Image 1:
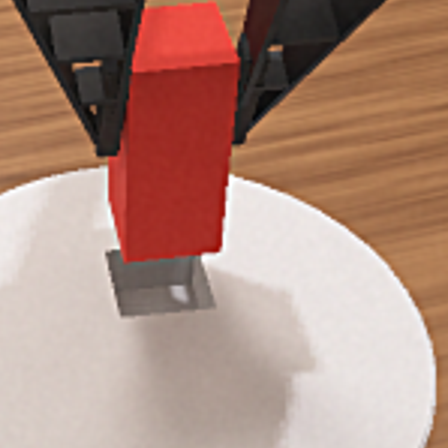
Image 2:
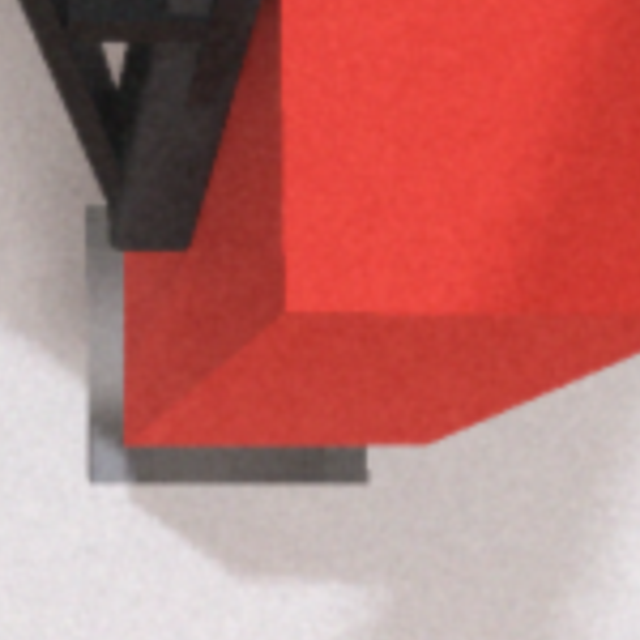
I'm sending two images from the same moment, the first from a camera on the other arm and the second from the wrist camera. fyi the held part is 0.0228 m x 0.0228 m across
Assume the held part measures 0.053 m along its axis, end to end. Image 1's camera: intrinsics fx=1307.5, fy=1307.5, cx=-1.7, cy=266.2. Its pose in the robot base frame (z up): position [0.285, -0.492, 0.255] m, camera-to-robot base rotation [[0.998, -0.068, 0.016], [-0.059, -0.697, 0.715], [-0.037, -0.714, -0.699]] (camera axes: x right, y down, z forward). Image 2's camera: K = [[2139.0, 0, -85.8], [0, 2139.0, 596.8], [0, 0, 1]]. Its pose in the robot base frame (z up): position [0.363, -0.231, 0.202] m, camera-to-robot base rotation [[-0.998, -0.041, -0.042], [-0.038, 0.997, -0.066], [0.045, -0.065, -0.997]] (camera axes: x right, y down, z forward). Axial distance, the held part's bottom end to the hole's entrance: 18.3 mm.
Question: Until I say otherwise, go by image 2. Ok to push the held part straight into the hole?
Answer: Yes. It's lined up and straight, so slide it straight in.
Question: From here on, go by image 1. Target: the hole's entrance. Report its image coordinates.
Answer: [159, 278]
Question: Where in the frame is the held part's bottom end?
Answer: [163, 225]
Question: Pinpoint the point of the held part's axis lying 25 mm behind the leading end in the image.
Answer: [167, 142]
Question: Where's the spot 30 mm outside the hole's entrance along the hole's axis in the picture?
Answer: [165, 187]
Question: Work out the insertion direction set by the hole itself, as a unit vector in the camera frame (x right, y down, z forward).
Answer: [0.04, 0.71, 0.70]
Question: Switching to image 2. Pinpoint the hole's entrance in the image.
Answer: [226, 344]
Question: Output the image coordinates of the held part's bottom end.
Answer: [272, 296]
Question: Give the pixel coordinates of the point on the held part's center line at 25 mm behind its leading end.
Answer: [358, 220]
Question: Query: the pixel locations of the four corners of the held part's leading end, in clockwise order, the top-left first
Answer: [121, 146], [418, 149], [424, 446], [124, 446]
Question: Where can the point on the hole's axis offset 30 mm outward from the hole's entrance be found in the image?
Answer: [308, 266]
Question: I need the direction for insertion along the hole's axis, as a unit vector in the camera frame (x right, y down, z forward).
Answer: [-0.04, 0.06, 1.00]
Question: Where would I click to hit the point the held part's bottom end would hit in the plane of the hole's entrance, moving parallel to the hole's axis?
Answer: [226, 341]
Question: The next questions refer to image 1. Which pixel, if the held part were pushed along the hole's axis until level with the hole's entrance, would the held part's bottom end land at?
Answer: [159, 279]
